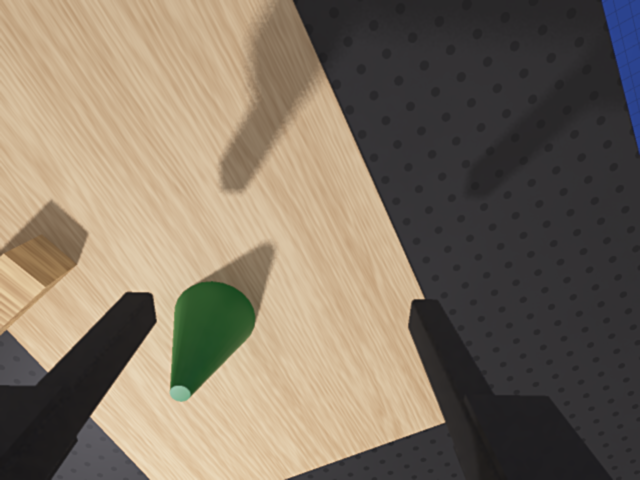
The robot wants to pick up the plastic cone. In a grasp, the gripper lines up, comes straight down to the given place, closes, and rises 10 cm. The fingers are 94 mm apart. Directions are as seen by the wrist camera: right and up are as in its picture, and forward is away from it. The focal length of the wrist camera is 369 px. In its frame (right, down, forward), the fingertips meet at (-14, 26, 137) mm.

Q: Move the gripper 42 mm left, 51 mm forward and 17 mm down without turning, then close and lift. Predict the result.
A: It's held firmly, and lifts cleanly.

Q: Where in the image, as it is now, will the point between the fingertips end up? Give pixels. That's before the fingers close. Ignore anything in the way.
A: (209, 325)

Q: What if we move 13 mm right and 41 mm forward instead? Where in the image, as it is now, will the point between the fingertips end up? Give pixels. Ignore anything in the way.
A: (317, 294)

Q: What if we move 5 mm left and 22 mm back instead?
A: (261, 324)

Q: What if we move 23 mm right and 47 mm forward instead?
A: (337, 292)

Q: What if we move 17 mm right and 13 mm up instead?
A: (328, 274)

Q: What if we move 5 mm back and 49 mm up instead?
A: (281, 175)

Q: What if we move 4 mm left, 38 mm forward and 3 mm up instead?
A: (282, 289)
